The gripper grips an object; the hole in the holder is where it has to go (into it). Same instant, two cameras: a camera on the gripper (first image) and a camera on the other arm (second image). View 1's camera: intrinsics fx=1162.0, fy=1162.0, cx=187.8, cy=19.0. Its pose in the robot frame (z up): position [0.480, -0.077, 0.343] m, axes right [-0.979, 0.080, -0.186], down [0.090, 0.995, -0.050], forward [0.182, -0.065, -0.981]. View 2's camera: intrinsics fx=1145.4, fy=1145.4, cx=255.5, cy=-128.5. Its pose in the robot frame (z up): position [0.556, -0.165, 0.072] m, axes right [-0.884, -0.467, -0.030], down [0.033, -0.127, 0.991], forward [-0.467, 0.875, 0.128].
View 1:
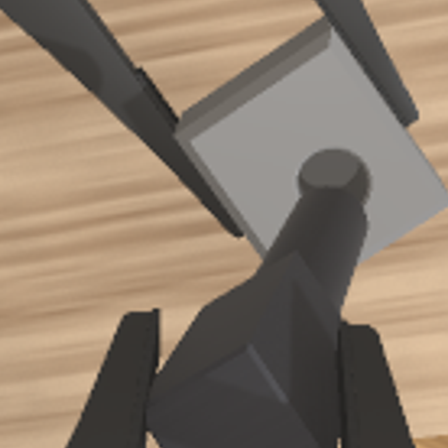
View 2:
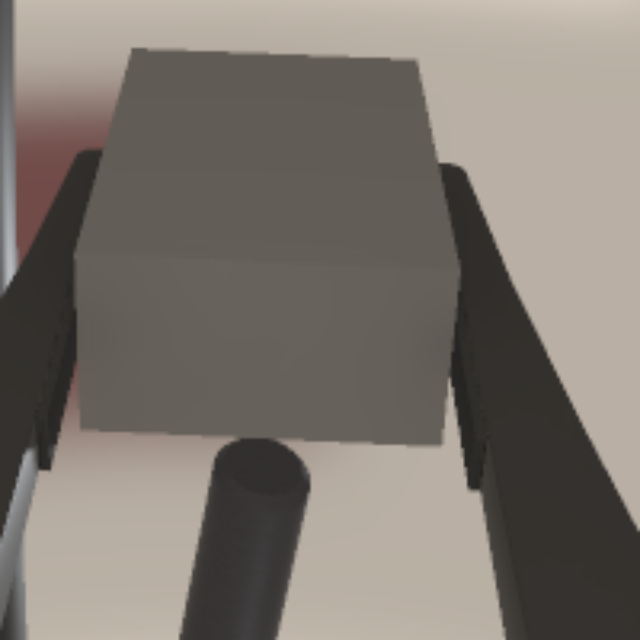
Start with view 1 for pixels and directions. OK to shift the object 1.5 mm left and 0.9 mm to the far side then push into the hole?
Not yet. That move goes the wrong way. Swing the object's rear end 10° right and 2° to the far side, pivoting on its tip. Shift the object 1.5 mm right and 0.9 mm to the far side. Then push it straight in.
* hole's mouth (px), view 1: [332, 184]
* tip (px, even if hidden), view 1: [330, 220]
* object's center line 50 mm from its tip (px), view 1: [273, 345]
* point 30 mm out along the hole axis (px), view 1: [343, 237]
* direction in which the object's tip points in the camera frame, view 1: [0.25, -0.12, 0.96]
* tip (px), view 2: [264, 464]
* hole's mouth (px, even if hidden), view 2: [279, 294]
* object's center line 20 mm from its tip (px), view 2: [235, 601]
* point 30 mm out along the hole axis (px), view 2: [271, 496]
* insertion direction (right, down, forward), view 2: [0.03, -0.94, -0.33]
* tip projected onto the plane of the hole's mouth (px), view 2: [270, 302]
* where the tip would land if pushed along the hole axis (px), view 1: [323, 180]
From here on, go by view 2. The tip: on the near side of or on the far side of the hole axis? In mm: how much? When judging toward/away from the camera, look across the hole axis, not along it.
near side, 1.4 mm
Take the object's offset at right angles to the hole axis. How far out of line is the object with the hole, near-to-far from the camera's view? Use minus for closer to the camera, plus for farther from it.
-1.4 mm
